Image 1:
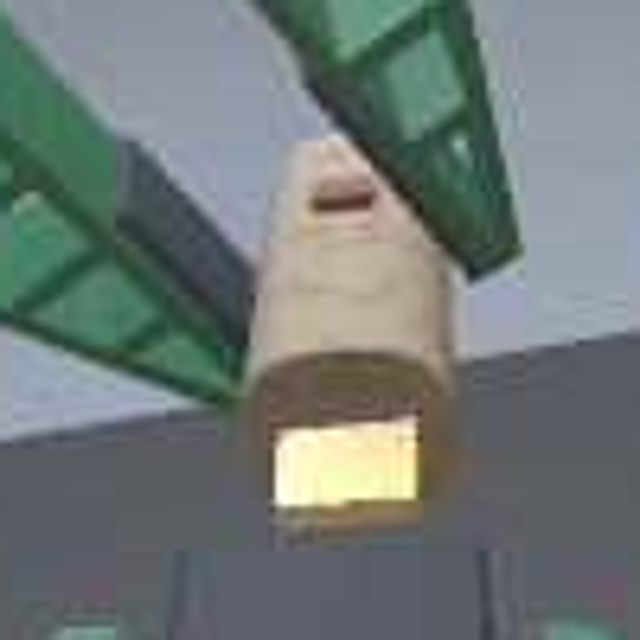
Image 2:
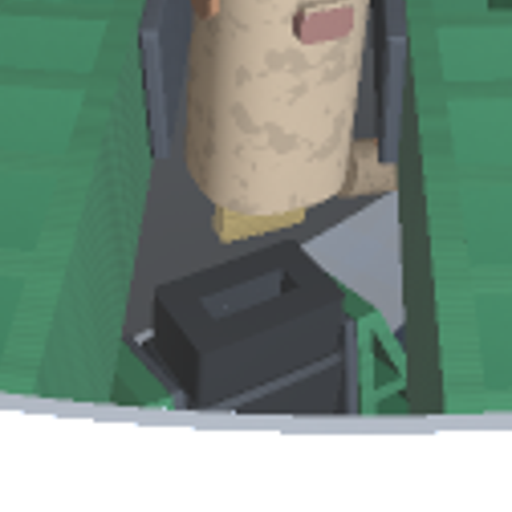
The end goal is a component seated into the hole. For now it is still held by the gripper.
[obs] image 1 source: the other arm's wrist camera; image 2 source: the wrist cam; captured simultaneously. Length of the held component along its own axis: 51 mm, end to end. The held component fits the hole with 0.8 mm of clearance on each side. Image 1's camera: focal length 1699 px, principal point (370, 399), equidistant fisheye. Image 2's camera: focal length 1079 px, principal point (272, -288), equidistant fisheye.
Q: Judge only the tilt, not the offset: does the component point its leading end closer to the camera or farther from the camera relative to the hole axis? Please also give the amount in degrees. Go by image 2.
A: 1° closer
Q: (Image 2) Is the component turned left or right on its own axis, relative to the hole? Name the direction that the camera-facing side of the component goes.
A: left
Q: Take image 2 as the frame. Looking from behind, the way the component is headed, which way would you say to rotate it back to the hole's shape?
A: Counterclockwise.
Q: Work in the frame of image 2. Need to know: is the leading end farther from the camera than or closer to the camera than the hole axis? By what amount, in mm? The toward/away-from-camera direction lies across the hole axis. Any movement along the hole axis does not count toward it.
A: 1 mm farther
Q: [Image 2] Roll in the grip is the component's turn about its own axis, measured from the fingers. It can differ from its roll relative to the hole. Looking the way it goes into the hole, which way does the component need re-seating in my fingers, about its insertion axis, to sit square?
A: Clockwise
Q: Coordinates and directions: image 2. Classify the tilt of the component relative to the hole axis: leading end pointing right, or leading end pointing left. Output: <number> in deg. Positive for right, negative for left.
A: 0
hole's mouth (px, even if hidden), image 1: (334, 610)
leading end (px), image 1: (346, 512)
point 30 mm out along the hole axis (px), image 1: (342, 377)
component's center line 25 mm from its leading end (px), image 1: (353, 343)
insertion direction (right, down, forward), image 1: [-0.01, 0.58, -0.81]
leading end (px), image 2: (259, 226)
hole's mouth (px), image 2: (249, 293)
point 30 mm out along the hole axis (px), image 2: (267, 117)
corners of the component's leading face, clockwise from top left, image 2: (215, 230), (293, 210), (302, 222), (223, 242)
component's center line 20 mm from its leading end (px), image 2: (270, 98)
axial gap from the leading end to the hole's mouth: 12 mm
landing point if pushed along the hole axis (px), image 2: (252, 289)
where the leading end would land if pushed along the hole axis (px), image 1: (343, 614)
